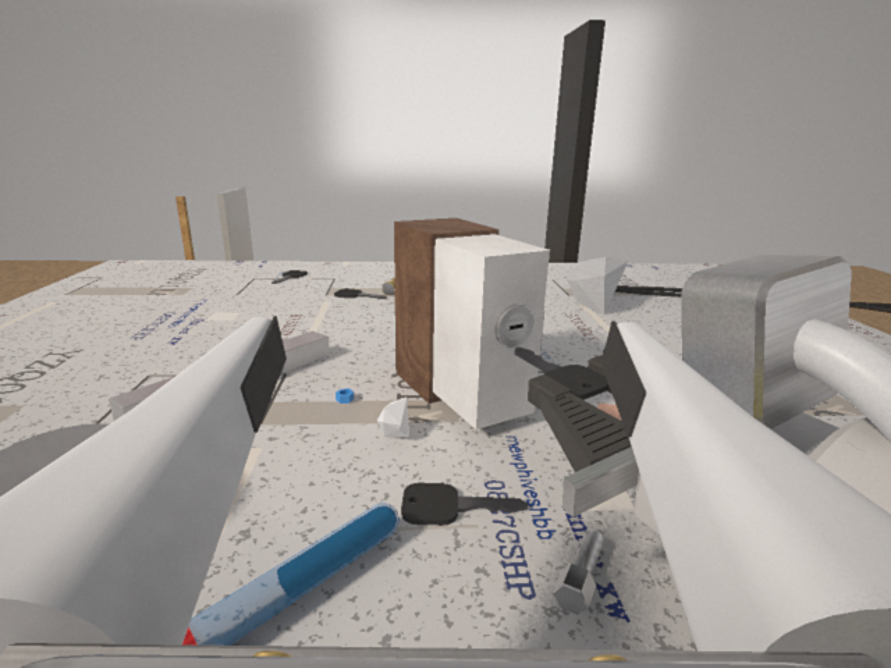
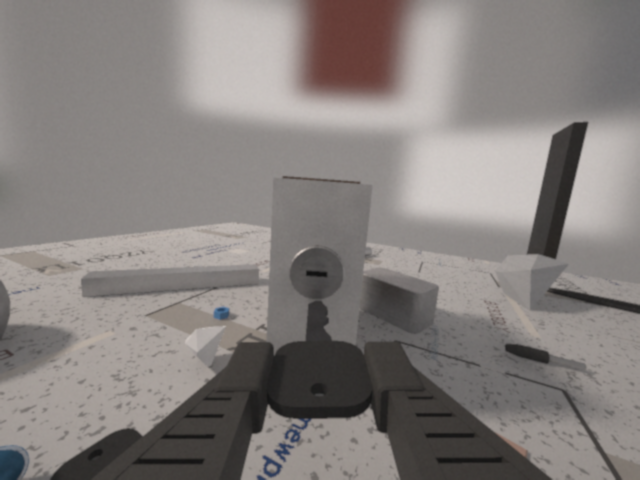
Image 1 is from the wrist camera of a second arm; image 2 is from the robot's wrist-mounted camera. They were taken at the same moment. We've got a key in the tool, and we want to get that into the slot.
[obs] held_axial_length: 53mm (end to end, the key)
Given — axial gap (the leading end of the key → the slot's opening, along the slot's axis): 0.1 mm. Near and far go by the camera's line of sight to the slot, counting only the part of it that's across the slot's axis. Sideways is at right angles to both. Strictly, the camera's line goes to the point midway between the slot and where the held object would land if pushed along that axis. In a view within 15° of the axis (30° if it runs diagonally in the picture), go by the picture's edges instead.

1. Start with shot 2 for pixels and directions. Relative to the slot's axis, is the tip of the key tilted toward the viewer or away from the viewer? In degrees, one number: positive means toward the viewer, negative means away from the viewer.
0
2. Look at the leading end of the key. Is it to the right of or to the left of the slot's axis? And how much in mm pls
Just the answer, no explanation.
right, 1 mm
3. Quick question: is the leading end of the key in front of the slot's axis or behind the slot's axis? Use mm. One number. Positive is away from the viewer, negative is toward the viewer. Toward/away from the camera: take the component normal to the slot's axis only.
12
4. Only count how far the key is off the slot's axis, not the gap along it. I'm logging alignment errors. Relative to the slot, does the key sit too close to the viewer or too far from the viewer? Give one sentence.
It sits too far from the viewer.
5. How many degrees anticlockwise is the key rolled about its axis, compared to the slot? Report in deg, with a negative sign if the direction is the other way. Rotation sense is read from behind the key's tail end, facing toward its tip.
5
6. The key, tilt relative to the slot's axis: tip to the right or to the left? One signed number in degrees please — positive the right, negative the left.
0
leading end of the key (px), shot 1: (517, 348)
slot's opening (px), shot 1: (516, 326)
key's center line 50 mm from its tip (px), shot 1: (589, 389)
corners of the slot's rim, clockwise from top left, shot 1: (509, 325), (523, 323), (523, 327), (509, 330)
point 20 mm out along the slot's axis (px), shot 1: (542, 340)
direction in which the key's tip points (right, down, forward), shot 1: [-0.49, -0.32, 0.81]
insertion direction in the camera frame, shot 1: [-0.49, -0.32, 0.81]
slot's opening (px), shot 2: (316, 273)
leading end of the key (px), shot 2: (318, 302)
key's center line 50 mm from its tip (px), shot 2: (319, 399)
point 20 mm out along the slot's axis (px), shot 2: (316, 293)
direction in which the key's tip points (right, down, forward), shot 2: [0.00, -0.17, 0.98]
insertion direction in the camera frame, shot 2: [0.00, -0.17, 0.98]
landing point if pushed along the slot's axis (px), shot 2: (318, 302)
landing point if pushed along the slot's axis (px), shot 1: (517, 348)
